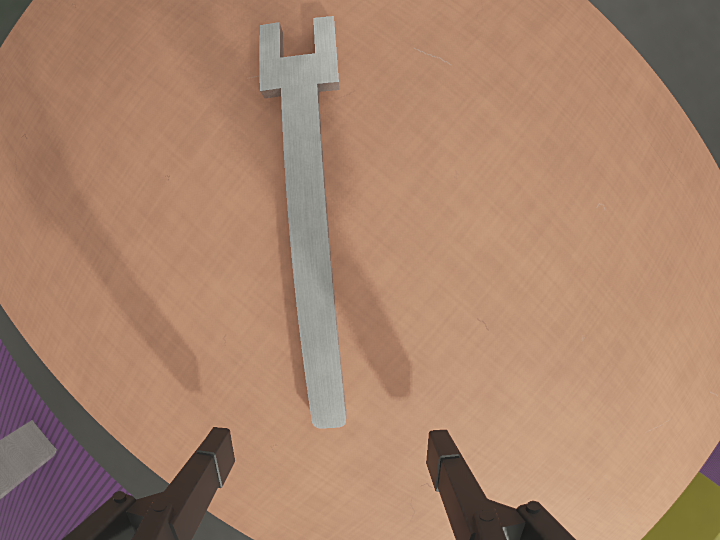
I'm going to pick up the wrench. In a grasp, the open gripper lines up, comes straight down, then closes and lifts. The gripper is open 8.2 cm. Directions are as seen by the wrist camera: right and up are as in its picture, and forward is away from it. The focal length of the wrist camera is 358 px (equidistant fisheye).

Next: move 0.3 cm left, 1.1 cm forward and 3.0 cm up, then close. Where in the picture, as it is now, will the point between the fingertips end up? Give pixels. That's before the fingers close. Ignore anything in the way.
[322, 376]

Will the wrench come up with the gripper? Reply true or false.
true

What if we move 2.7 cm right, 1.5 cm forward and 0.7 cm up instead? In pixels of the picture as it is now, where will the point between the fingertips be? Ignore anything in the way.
[391, 420]
